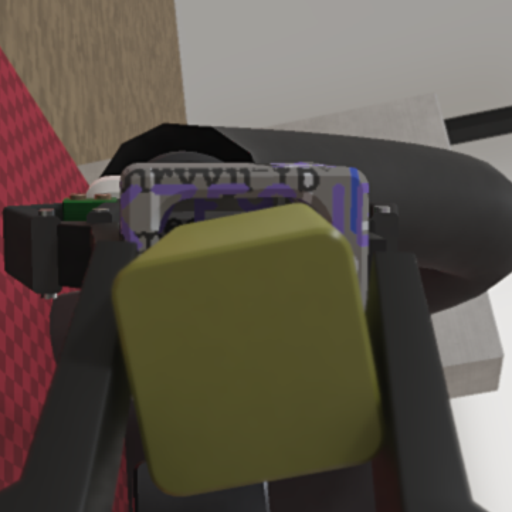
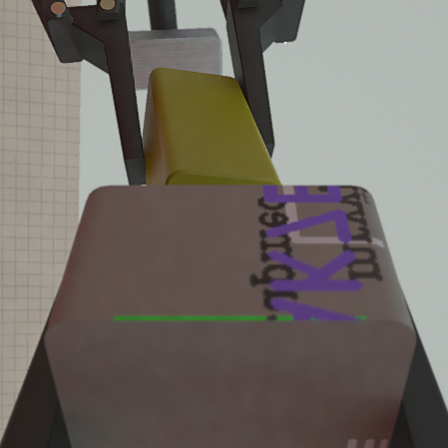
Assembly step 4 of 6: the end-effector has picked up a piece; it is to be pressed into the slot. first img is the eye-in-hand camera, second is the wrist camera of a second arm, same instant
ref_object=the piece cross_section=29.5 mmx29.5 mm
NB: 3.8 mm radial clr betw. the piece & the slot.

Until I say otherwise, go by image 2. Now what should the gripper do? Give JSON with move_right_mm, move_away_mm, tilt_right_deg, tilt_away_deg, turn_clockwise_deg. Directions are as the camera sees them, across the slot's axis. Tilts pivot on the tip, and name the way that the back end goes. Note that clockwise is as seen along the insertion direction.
{"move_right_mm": 1.9, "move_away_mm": -2.8, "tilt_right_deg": 9, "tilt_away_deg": -2, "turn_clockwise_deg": 11}
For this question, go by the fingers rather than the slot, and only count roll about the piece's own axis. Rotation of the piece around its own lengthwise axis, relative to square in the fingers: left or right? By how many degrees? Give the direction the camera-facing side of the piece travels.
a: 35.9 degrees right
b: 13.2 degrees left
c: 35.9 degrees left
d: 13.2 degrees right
d
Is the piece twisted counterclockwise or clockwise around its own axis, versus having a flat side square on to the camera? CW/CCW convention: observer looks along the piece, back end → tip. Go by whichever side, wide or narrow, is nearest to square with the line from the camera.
Counterclockwise
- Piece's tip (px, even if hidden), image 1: (252, 289)
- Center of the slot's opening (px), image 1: (242, 281)
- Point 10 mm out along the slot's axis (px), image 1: (249, 288)
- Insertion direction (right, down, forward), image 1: [-0.13, -0.13, 0.98]
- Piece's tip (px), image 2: (217, 226)
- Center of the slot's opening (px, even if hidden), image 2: (224, 290)
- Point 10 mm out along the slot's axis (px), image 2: (225, 261)
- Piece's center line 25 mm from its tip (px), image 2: (205, 178)
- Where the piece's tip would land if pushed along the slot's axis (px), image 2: (216, 299)
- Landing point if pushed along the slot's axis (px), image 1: (234, 269)
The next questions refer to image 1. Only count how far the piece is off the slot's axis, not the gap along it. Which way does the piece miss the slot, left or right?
left
